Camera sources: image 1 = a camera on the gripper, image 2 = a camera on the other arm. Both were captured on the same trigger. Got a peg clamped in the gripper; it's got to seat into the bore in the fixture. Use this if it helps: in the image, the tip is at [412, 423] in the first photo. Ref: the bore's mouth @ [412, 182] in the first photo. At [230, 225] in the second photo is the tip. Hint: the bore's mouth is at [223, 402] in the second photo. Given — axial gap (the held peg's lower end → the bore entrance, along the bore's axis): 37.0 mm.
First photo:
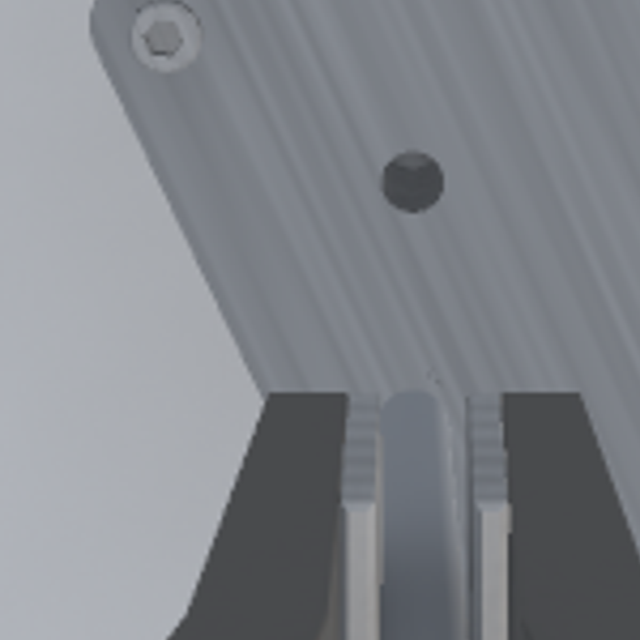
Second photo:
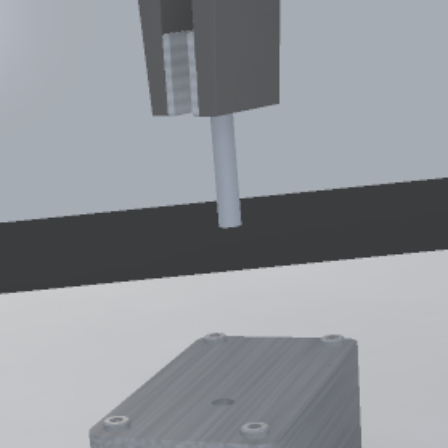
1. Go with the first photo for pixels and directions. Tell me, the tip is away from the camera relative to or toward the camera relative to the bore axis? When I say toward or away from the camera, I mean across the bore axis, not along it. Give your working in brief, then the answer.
The first photo: tip at [412, 423], bore at [412, 182]
The second photo: tip at [230, 225], bore at [223, 402]
Let g be the gap along the axis, d the offset away from the first photo's camera, and s the offset to the right in the first photo
s ≈ -0.1 mm
In the first photo it looks 15.6 mm out along the axis: 0.27 g + 0.96 d = 15.6
In the second photo it looks 36.5 mm out along the axis: 0.95 g + 0.23 d + 0.21 s = 36.5
Solving: g = 37.0 mm, d = 5.8 mm
Answer: away

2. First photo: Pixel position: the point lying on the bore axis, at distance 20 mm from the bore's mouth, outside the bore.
[413, 258]

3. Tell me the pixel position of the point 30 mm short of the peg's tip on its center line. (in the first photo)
[423, 626]

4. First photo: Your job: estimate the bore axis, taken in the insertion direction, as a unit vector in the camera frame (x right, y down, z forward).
[-0.01, -0.18, 0.98]

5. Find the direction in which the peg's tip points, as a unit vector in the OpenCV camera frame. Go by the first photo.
[-0.02, -0.19, 0.98]

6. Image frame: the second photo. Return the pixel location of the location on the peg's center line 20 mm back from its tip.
[222, 128]

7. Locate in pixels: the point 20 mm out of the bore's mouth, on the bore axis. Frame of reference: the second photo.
[216, 311]

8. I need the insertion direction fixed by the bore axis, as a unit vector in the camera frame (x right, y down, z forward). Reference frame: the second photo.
[0.10, 0.95, 0.29]

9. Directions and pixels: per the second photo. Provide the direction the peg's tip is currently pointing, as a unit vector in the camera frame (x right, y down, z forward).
[0.11, 0.96, 0.27]

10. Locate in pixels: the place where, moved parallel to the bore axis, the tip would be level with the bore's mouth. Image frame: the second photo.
[241, 394]

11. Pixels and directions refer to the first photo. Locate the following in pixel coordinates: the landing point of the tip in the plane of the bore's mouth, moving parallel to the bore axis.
[411, 254]

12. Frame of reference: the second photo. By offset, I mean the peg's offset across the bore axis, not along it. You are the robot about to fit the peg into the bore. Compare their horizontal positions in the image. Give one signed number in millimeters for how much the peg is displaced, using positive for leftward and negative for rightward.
-4.0 mm

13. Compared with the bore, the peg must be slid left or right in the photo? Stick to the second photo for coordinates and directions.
Left
